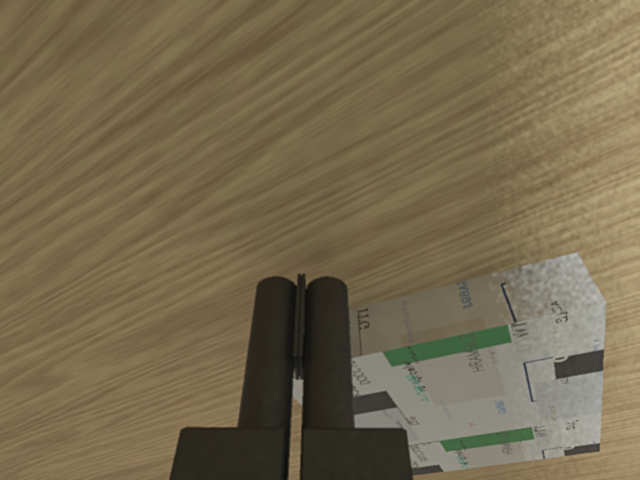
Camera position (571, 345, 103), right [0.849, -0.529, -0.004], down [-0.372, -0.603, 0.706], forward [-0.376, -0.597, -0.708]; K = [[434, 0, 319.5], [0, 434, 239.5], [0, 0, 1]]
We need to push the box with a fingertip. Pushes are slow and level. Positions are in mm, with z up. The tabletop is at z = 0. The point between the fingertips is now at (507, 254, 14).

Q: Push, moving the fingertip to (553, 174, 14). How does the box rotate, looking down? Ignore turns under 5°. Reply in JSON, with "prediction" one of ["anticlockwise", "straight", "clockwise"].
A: {"prediction": "clockwise"}

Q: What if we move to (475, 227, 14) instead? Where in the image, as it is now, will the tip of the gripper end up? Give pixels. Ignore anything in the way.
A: (272, 351)

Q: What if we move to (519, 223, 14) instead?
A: (376, 322)
